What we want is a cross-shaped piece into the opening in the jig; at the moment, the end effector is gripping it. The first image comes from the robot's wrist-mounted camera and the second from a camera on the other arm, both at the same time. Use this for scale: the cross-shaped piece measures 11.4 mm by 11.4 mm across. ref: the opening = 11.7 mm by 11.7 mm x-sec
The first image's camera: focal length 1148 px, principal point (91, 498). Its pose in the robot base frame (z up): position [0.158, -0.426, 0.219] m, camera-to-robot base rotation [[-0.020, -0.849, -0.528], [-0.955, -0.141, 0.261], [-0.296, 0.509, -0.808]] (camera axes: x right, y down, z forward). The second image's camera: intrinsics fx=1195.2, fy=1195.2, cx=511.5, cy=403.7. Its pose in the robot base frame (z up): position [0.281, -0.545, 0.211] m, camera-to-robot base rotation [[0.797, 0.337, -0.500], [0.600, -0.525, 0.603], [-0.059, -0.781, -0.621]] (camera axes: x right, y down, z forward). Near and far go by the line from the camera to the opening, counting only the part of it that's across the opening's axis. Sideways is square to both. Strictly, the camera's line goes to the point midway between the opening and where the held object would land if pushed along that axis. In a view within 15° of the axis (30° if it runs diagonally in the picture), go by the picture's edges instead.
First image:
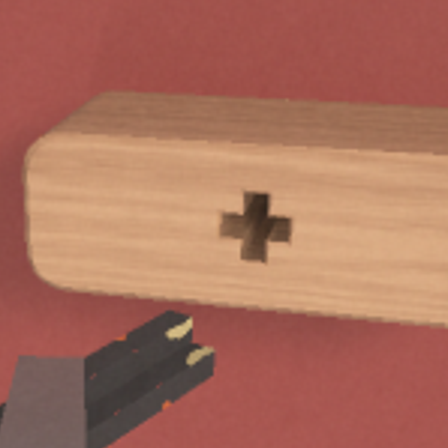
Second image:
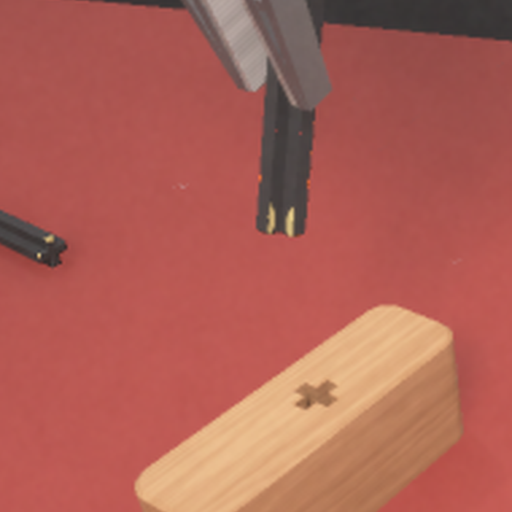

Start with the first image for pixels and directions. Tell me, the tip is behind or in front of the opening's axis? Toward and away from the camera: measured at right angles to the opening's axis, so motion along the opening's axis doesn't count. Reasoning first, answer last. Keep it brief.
The first image: tip at (181, 350), opening at (254, 228)
The second image: tip at (280, 230), opening at (316, 393)
Let g be the gap along the axis, d the offset away from the first image's camera, and s the offset to the right in the first image
s ≈ -0.4 mm
In the first image it looks 18.8 mm out along the axis: 0.35 g + 0.94 d = 18.8
In the second image it looks 37.4 mm out along the axis: 0.8 g + 0.58 d - 0.13 s = 37.4
Solving: g = 44.1 mm, d = 3.6 mm
=> Behind

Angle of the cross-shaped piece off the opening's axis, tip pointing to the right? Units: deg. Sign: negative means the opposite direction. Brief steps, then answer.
Tip at (181, 350)
20 mm back along its center line: (95, 402)
If it were straight, that would be at (143, 415)
The difference has a component of 48.0 px to the left
At about 8.04 px/mm, that's 48.0 / 8.04 = 6.0 mm
Its tail end leans asin(6.0 / 20) = 17° that way, so its tip points to the right
=> 17

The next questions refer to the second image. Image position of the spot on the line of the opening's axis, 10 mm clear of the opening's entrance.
(309, 360)

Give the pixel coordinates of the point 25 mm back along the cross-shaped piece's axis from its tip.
(289, 119)

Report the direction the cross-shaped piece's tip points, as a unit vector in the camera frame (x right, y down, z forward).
[-0.15, 0.90, 0.40]

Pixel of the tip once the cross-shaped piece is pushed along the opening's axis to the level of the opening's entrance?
(312, 385)

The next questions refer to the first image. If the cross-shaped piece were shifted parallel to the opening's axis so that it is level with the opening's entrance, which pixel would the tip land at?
(242, 244)

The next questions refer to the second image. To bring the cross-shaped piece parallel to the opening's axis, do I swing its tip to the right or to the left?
Right

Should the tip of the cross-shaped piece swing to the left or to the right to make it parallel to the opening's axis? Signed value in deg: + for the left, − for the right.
-15

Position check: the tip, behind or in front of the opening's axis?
Behind

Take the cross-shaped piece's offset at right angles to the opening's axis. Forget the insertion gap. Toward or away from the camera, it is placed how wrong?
Too far away from the camera
